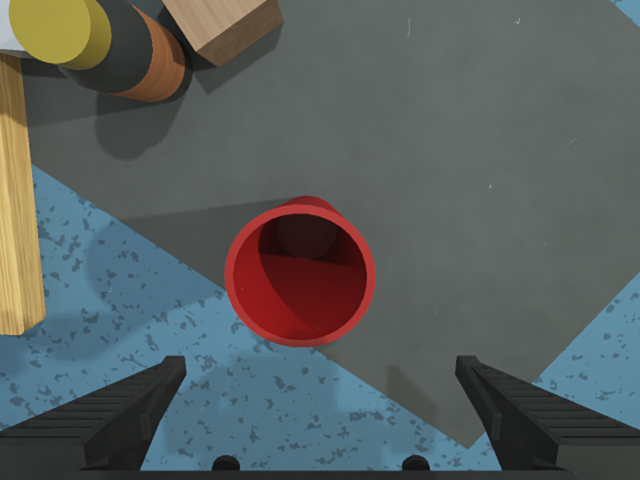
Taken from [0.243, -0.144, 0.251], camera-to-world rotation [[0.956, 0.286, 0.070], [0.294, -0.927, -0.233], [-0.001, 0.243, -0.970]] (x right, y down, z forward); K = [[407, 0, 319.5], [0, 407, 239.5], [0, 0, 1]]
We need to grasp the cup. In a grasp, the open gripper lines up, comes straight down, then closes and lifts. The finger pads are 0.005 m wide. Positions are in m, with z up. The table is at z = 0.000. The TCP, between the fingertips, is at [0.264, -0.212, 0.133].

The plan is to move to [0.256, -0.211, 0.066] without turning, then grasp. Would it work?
Yes
